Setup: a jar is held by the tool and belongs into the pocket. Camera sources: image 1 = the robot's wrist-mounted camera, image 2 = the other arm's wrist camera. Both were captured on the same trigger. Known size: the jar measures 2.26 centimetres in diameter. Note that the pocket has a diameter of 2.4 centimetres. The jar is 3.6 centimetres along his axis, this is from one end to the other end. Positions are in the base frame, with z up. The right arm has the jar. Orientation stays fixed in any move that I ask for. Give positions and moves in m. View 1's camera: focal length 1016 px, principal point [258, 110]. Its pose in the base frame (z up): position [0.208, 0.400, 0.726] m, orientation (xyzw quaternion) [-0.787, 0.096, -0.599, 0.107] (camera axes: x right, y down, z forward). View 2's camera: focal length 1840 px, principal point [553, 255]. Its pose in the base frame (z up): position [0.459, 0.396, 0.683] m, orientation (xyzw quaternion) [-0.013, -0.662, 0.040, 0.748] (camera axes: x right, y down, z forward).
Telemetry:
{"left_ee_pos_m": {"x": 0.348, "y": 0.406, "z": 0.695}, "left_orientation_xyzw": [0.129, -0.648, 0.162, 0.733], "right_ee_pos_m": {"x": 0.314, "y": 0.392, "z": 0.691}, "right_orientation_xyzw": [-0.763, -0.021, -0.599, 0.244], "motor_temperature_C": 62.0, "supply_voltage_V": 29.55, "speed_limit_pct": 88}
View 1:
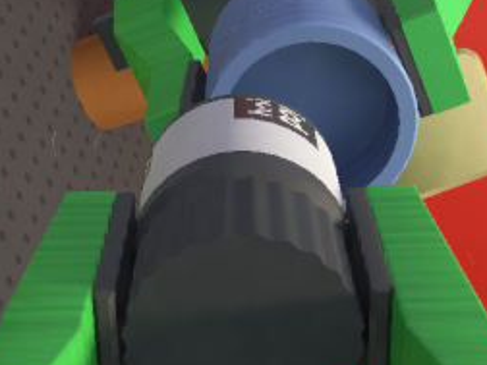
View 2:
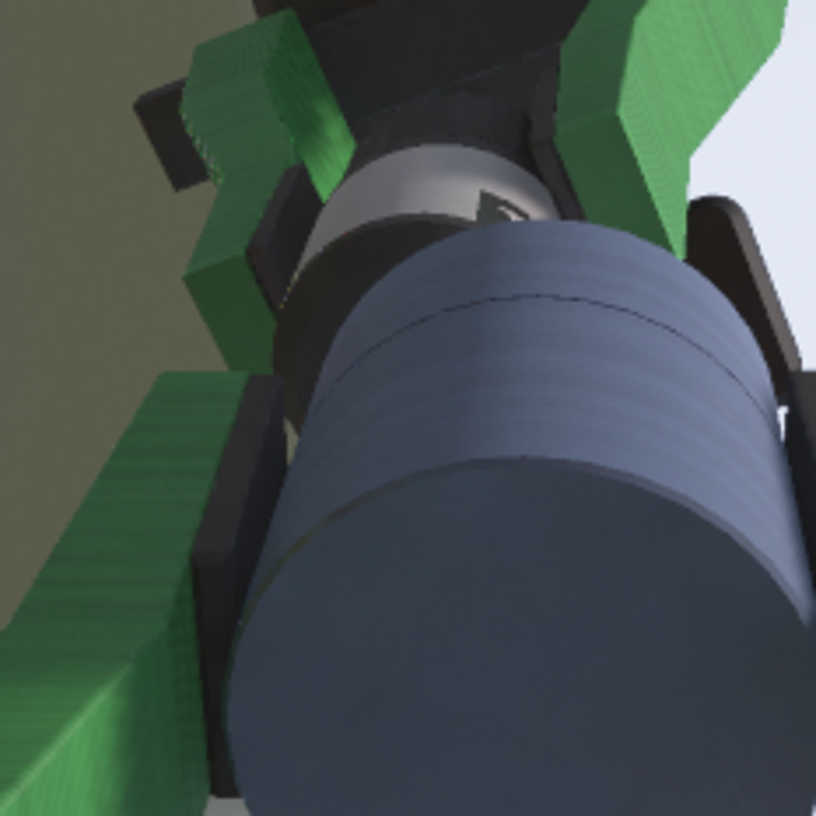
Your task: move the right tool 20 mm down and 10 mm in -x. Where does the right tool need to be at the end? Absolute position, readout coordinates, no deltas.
{"x": 0.304, "y": 0.392, "z": 0.671}
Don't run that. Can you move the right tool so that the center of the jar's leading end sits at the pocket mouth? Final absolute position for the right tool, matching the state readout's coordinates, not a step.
{"x": 0.330, "y": 0.396, "z": 0.698}
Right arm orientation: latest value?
[-0.763, -0.021, -0.599, 0.244]
